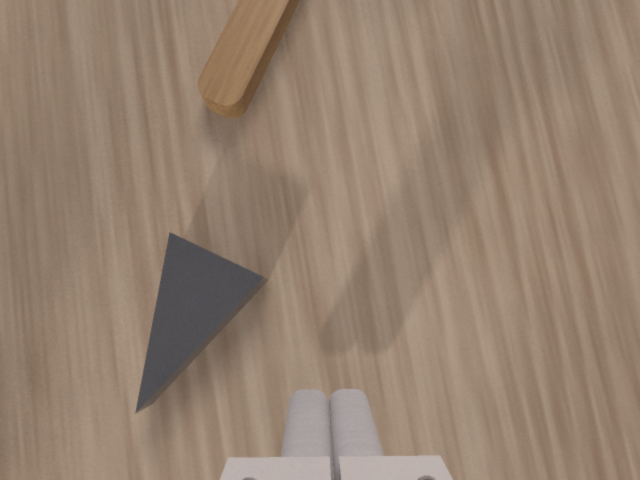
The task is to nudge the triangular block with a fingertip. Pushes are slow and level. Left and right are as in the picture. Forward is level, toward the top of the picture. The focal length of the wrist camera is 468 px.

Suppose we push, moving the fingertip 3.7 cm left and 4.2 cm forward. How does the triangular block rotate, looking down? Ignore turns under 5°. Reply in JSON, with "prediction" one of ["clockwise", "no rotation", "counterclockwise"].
{"prediction": "counterclockwise"}

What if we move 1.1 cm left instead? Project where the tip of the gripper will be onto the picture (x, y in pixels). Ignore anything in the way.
(297, 402)
